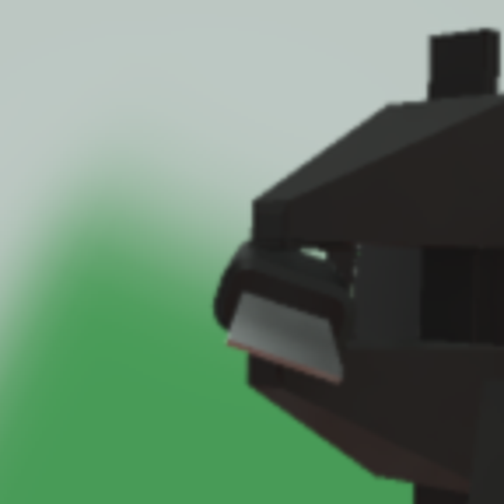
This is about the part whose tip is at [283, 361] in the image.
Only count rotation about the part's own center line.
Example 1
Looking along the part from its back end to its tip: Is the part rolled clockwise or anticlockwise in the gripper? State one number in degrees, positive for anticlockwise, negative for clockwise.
17.4

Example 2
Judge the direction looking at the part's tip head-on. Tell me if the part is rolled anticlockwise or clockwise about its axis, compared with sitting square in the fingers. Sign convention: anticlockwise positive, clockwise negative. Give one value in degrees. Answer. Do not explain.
-17.4

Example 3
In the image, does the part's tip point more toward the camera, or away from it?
toward

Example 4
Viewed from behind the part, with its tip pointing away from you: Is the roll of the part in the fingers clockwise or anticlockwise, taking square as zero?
anticlockwise
